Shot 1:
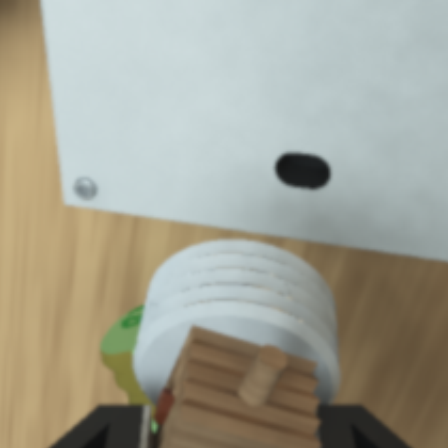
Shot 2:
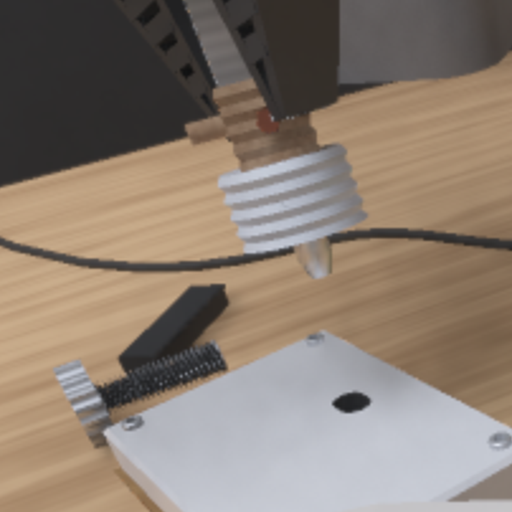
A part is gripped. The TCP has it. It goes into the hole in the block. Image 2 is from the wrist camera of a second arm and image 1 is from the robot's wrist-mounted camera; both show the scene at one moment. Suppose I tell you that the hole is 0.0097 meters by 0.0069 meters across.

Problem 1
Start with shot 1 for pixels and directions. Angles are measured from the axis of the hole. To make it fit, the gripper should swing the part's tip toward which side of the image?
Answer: Right
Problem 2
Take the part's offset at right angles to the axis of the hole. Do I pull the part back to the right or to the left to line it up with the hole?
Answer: right
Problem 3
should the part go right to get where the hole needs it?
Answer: yes
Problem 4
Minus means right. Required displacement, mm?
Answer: -3.2 mm
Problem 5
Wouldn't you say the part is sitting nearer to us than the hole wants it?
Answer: No
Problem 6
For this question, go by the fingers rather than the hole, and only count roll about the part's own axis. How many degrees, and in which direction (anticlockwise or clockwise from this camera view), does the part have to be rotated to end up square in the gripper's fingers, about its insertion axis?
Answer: 19.2°, anticlockwise
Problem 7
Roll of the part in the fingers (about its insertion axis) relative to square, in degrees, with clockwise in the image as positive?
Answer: 19.2°
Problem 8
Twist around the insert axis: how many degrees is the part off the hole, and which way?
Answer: 19.1°, clockwise
